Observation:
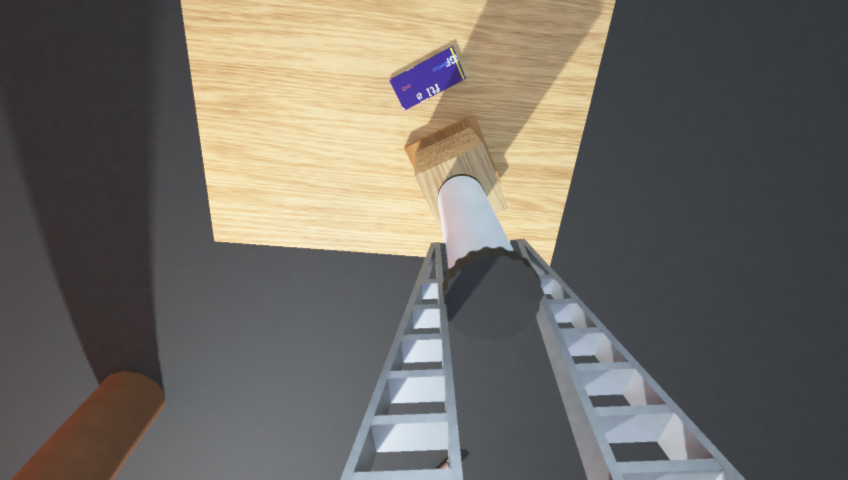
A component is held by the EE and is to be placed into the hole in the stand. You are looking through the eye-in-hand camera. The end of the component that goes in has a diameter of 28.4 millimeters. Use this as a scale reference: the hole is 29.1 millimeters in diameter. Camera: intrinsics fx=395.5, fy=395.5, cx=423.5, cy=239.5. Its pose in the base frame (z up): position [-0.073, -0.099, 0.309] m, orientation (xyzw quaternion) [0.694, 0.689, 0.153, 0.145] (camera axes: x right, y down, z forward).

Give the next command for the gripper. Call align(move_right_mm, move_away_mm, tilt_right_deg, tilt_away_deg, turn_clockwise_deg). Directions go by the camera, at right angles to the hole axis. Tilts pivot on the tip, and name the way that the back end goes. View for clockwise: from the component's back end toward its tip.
align(0.3, -0.2, 0, 0, 0)
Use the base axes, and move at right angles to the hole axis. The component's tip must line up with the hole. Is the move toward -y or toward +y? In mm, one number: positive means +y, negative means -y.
+0.2
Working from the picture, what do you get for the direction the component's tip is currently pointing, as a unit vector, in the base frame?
[0.00, 0.00, -1.00]
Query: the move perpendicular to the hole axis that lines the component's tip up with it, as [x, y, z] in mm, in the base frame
[-0.3, 0.2, 0.0]
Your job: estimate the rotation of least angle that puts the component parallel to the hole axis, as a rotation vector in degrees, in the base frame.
[0, 0, 0]
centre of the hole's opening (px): [461, 196]
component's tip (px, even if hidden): [461, 198]
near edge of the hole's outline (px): [454, 175]
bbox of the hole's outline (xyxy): [437, 173, 484, 218]
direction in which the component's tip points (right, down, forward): [-0.01, -0.41, 0.91]
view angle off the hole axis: 19°
